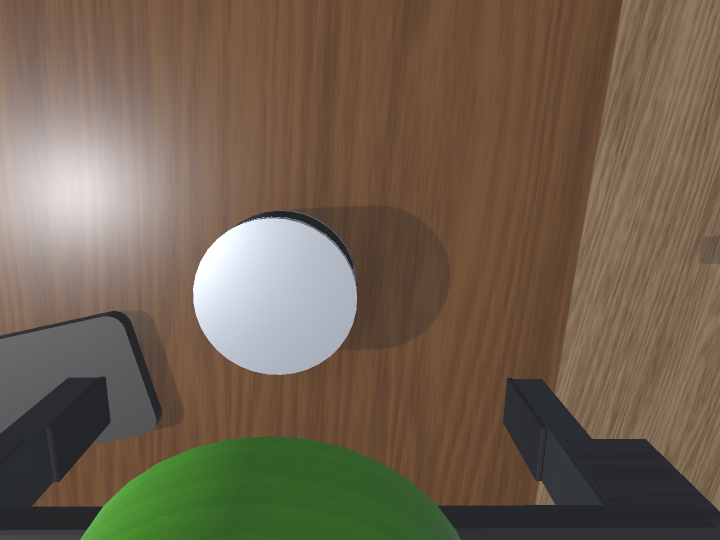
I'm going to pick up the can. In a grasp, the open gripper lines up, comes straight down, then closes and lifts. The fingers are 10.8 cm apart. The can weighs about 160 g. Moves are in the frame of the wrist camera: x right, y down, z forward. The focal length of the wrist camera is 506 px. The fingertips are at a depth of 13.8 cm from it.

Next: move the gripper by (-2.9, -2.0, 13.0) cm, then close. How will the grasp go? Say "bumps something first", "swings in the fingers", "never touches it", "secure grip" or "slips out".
secure grip

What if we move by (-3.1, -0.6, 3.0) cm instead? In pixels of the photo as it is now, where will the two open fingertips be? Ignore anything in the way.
(58, 357) and (385, 359)

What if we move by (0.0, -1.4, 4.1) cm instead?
(167, 329) and (472, 331)

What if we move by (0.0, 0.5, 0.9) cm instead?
(123, 409) and (495, 410)

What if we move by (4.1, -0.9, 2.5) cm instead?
(274, 350) and (607, 352)
